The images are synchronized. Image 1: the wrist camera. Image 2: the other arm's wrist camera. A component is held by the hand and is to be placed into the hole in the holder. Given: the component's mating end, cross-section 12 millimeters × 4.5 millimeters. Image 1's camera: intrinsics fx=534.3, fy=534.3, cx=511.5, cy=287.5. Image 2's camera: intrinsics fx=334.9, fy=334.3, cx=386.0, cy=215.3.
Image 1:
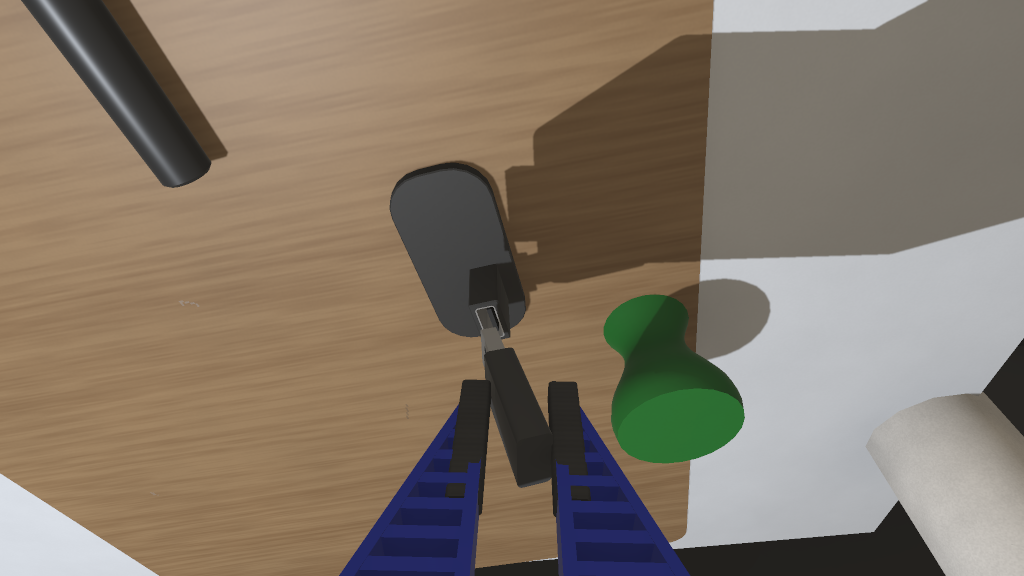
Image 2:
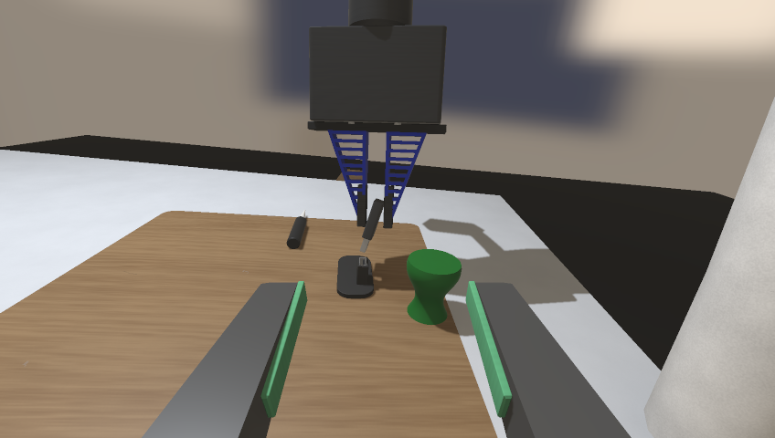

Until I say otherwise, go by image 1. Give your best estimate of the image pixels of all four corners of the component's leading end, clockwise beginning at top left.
(480, 329), (495, 326), (497, 359), (482, 362)

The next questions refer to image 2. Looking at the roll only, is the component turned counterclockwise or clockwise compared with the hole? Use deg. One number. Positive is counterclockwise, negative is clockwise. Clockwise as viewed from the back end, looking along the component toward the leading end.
-14

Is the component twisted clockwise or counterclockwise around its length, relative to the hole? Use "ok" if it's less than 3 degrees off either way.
Clockwise

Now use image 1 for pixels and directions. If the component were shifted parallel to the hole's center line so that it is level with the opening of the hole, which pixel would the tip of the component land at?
(488, 320)

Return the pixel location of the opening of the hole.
(490, 323)

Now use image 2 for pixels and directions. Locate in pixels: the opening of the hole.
(362, 261)

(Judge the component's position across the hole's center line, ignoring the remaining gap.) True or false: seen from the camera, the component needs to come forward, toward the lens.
True

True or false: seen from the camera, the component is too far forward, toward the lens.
False

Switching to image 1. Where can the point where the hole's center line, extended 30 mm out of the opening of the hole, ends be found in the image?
(492, 403)

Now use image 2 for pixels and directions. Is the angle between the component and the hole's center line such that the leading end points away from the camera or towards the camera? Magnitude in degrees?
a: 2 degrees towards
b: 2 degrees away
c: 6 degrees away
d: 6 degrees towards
d

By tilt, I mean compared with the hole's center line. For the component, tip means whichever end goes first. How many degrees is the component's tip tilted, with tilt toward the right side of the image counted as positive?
-14°

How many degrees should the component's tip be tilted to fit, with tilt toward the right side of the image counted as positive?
14°

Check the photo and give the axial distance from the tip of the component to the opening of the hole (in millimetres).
10.1

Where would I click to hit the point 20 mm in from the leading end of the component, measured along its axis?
(370, 227)

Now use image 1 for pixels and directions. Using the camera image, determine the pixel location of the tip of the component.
(488, 344)

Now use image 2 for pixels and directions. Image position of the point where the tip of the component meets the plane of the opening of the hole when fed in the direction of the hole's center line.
(362, 260)

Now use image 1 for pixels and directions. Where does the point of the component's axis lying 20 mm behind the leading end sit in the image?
(507, 391)

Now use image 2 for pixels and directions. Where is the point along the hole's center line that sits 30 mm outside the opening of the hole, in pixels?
(365, 228)

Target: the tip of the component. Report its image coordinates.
(363, 249)

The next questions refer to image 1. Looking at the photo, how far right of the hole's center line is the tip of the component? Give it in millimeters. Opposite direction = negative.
-0.5
